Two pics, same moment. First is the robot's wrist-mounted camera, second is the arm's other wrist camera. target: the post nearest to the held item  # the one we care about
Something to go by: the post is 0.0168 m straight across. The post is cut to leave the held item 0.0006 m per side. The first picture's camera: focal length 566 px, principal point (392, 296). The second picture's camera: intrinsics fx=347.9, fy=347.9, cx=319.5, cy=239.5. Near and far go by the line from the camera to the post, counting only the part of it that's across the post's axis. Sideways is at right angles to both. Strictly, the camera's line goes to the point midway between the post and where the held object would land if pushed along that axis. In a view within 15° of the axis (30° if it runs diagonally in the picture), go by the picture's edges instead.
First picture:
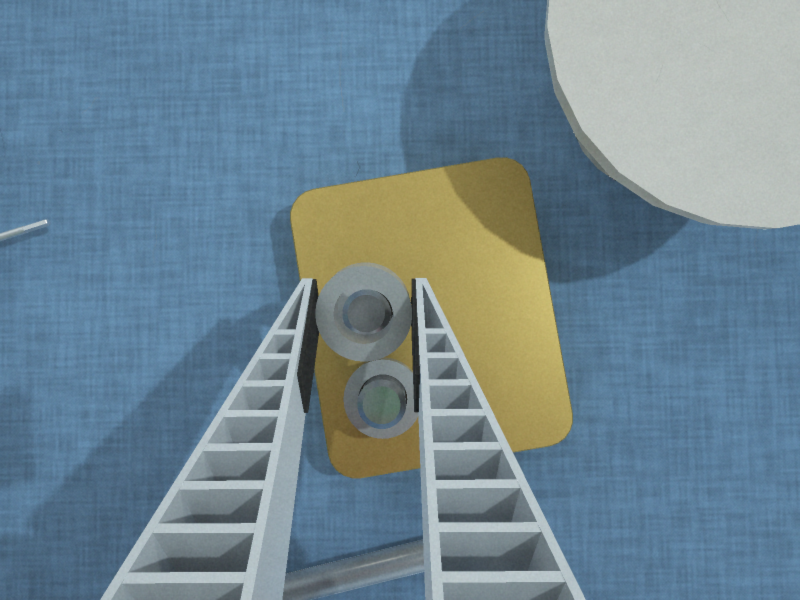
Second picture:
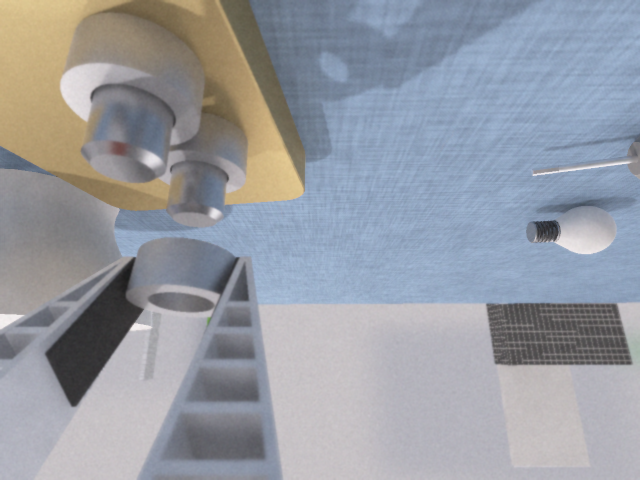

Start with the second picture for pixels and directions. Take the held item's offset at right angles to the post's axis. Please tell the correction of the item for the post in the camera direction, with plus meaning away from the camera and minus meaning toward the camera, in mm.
-1.9 mm

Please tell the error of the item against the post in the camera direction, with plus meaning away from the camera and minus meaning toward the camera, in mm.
+1.9 mm

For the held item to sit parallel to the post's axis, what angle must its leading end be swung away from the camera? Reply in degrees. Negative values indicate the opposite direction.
-10

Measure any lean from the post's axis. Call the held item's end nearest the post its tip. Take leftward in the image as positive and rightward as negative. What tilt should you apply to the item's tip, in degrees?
4°

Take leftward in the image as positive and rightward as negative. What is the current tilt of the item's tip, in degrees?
-4°
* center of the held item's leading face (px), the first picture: (366, 307)
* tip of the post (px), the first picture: (366, 313)
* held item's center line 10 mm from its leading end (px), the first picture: (364, 312)
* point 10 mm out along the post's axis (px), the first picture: (364, 312)
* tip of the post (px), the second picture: (194, 220)
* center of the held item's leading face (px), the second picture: (190, 259)
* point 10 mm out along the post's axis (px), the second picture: (191, 251)
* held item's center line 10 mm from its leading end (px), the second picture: (184, 291)
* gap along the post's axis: 0.0121 m
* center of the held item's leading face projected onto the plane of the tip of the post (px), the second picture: (195, 222)
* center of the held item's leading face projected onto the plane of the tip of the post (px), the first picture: (367, 308)

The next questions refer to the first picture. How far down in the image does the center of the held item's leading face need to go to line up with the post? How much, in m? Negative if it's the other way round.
0.0018

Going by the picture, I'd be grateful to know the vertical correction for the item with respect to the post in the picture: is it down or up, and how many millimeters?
Down, 1.8 mm
